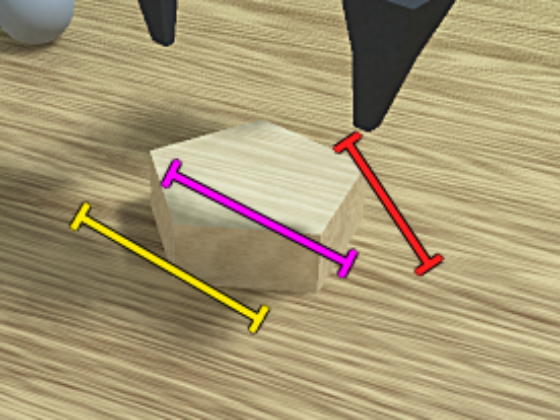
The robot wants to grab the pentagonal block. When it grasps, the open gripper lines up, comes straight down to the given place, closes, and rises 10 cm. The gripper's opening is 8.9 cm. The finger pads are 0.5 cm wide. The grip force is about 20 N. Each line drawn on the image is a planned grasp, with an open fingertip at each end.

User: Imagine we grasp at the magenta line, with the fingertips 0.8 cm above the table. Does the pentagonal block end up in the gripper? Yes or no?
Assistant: Yes
